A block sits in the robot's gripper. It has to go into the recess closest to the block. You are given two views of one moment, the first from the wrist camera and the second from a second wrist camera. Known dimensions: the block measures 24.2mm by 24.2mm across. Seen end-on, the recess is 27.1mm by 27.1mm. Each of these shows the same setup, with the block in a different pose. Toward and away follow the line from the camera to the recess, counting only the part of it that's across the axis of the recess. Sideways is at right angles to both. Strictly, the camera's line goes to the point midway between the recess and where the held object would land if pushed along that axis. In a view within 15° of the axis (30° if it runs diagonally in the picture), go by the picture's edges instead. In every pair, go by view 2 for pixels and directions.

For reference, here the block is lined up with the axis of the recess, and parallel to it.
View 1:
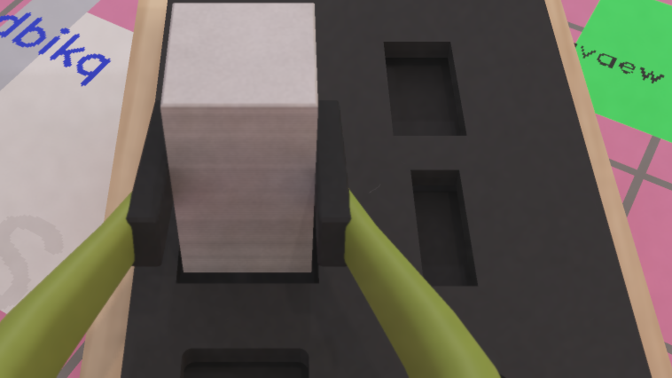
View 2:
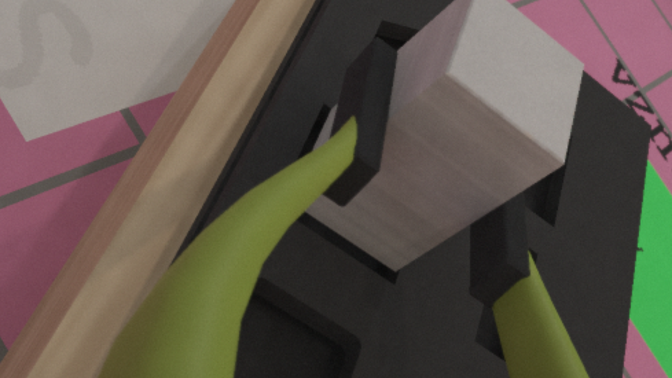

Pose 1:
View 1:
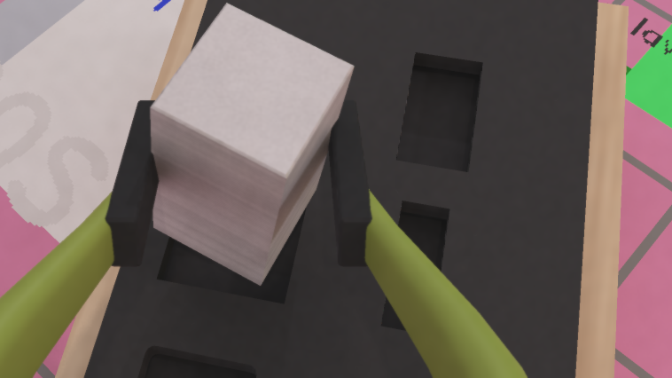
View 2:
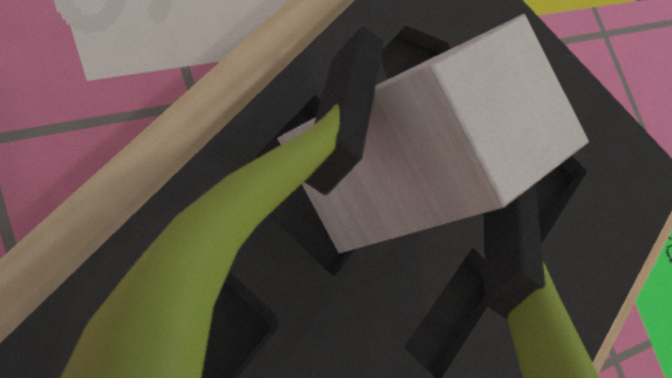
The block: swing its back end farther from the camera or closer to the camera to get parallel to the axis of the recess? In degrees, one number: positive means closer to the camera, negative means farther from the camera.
3
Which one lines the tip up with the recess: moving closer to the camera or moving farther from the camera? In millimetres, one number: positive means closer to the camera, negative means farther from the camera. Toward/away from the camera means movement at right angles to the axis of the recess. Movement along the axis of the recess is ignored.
1
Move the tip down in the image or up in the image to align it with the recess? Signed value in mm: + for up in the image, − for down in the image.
1

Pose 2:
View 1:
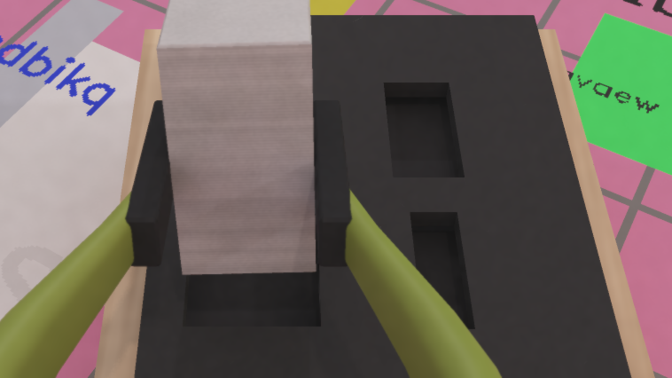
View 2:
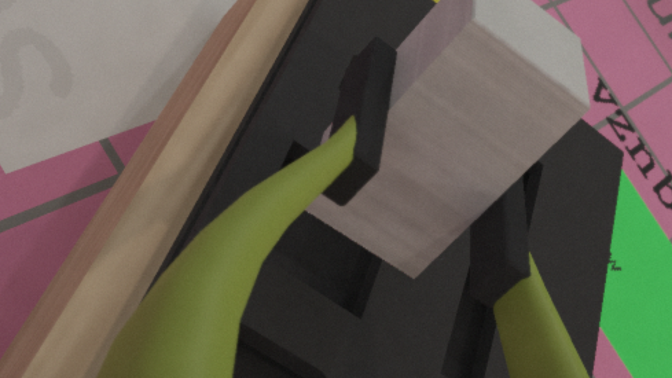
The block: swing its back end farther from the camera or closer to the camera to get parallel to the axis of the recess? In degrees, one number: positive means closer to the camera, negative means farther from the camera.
14
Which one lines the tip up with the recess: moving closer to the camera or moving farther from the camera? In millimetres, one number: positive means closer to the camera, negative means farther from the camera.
-2
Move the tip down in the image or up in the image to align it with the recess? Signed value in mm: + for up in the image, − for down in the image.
1
